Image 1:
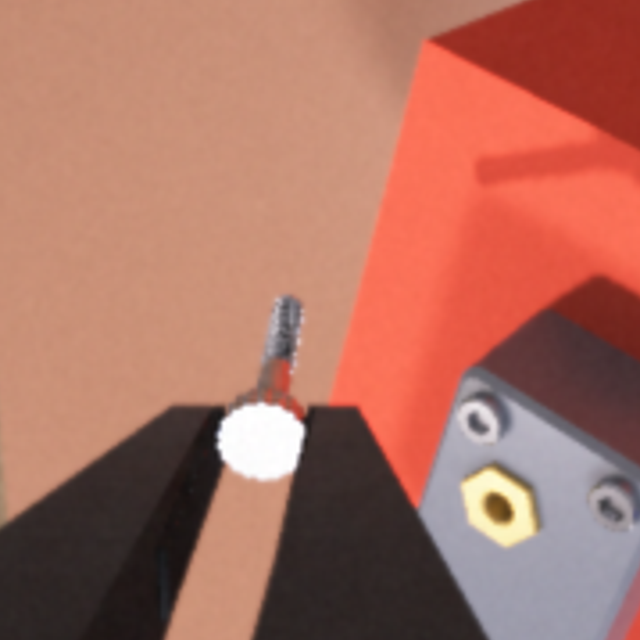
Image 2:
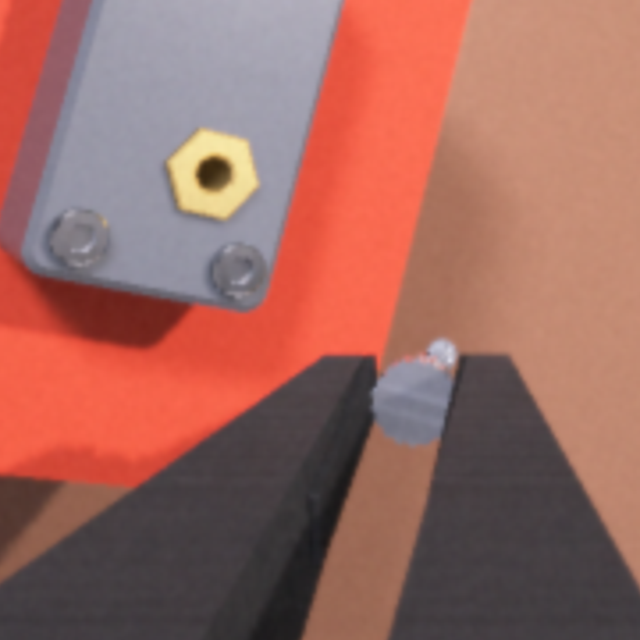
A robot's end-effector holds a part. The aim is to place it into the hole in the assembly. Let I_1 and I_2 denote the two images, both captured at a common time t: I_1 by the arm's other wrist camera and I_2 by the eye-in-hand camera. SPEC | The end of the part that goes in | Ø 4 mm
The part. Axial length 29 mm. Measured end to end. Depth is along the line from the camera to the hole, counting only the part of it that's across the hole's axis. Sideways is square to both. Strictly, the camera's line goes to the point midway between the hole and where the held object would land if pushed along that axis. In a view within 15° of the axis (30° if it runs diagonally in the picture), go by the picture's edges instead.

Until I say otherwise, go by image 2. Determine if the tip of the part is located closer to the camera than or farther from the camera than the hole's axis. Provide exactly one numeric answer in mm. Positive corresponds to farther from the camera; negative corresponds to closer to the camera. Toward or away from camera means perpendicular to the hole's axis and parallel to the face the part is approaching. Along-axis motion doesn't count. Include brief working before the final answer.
Image 2: leading end at x=442, y=354, hole at x=215, y=174
Image 1: leading end at x=288, y=307, hole at x=497, y=508
Let g be the gap along the axis, d the offset away from image 2's camera, and s the offset downward in image 2
s ≈ 12.7 mm
In image 2 it looks 33.7 mm out along the axis: 0.31 g + 0.94 d - 0.12 s = 33.7
In image 1 it looks 1.6 mm out along the axis: 0.71 g + 0.14 d - 0.69 s = 1.6
Solving: g = 7.7 mm, d = 34.9 mm
Final answer: 34.9
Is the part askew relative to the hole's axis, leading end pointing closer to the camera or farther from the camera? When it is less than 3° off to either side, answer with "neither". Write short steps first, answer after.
Leading end at x=442, y=354
20 mm back along its center line: x=424, y=385
If it were straight, that would be at x=519, y=385
The difference has a component of 75.5 px closer to the camera
At about 7.17 px/mm, that's 75.5 / 7.17 = 10.5 mm
Its rear end leans asin(10.5 / 20) = 32° that way, so its leading end points farther from the camera
Final answer: Farther
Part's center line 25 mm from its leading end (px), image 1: x=266, y=419
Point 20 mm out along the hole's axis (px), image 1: x=412, y=594
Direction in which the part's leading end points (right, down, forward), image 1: [0.00, -0.41, 0.91]
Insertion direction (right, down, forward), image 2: [-0.55, -0.04, 0.83]
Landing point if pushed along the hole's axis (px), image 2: x=416, y=343
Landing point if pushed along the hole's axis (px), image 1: x=323, y=285
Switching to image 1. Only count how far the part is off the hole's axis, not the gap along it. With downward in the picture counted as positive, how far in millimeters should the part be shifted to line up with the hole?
+37.2 mm
